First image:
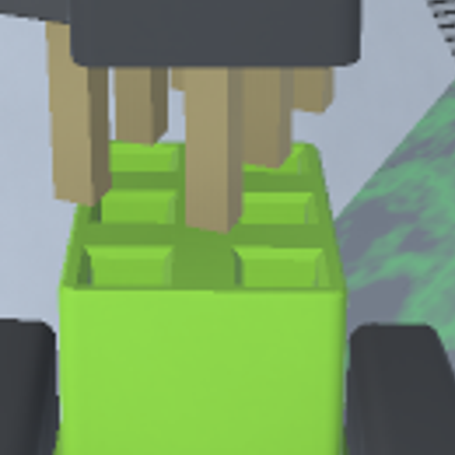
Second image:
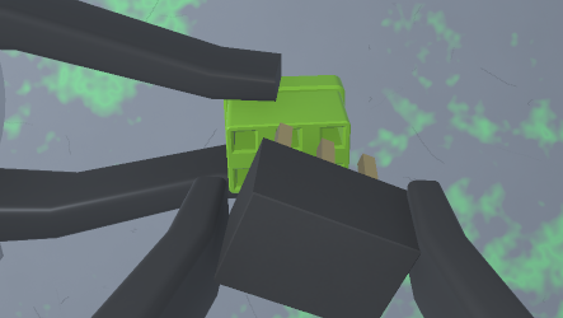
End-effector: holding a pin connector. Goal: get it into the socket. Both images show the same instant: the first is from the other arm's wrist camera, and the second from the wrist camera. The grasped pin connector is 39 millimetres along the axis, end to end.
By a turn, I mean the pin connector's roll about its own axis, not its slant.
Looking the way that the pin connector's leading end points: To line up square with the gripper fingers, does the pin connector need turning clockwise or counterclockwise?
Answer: Counterclockwise
